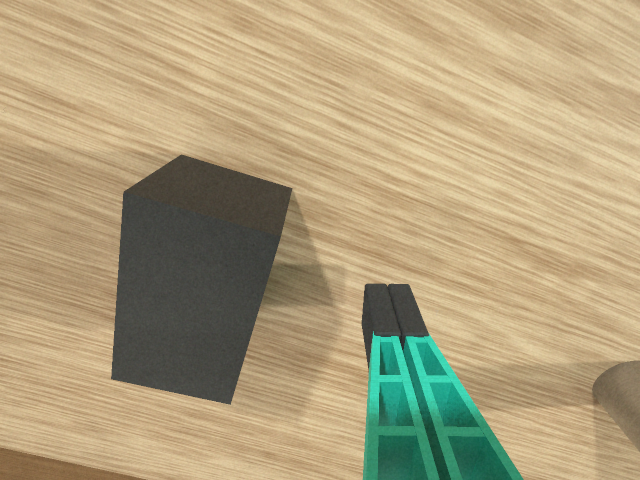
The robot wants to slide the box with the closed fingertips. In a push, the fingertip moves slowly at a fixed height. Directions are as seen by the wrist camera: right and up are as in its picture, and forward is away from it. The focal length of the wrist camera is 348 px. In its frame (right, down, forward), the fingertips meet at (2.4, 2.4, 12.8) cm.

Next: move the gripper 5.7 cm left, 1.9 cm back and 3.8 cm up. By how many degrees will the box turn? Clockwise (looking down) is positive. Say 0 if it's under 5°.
-43
